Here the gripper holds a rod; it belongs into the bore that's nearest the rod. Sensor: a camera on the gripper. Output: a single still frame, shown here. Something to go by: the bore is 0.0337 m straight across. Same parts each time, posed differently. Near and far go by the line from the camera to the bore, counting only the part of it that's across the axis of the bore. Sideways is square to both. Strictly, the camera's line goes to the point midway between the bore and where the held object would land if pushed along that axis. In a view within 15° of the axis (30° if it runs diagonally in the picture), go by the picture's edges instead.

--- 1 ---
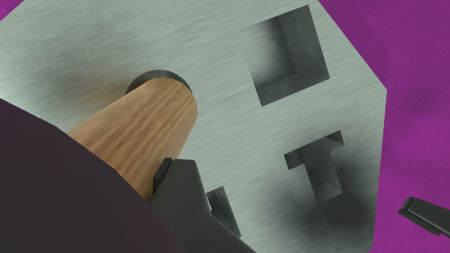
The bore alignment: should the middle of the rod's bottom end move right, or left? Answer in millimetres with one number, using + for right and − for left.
-1.5
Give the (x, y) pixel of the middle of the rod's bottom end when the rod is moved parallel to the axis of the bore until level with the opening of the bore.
(162, 109)
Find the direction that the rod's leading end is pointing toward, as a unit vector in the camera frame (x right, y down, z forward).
[0.05, -0.19, 0.98]

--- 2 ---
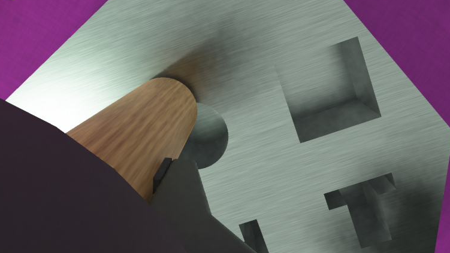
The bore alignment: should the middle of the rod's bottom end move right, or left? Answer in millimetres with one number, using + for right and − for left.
18.1
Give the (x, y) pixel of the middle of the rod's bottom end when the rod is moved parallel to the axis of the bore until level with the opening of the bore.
(165, 108)
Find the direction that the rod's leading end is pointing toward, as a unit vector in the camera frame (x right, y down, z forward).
[0.05, -0.19, 0.98]
